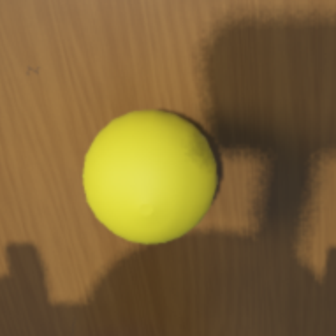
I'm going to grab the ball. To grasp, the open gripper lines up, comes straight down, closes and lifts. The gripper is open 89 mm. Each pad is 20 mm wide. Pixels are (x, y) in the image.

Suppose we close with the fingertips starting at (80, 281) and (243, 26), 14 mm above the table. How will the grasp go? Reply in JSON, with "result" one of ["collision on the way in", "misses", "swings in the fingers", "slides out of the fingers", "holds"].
{"result": "holds"}
